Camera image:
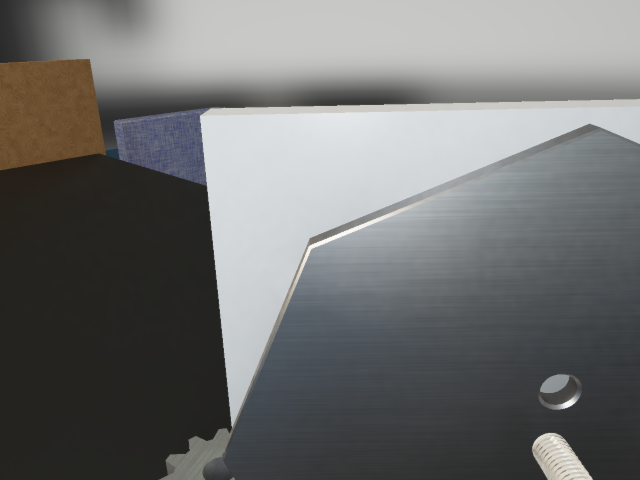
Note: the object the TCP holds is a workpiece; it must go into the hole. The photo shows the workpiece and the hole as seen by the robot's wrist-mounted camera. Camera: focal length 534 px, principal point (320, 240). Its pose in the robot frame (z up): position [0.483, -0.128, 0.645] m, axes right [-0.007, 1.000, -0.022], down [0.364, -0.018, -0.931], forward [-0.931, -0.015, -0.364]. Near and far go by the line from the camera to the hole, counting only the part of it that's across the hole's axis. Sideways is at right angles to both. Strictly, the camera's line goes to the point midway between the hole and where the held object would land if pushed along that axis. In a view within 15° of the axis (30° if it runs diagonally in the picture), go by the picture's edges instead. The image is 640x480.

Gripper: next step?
Tilt the workpiece's back end 4° left and 5° to the far side, pivoting on its tip. Shift the workpiece 5.7 mm right and 6.1 mm to the far side. Then push it straight in.
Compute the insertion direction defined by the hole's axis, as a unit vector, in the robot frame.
[-1.00, 0.00, 0.00]
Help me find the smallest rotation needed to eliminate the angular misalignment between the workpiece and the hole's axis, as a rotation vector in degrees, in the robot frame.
[0, 6, -1]
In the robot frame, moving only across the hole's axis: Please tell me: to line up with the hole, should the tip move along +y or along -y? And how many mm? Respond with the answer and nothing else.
8.1 mm +y
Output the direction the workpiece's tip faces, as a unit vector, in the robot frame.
[-0.99, -0.01, -0.10]
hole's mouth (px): (559, 391)
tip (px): (548, 446)
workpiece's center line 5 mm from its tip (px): (564, 470)
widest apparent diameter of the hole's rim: 38 px
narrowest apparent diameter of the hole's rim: 29 px
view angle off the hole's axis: 43°
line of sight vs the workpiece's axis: 42°
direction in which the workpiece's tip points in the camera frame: [0.00, -0.27, 0.96]
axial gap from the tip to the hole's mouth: 15.2 mm
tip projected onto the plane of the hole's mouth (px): (513, 381)
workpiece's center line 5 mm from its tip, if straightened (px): (563, 474)
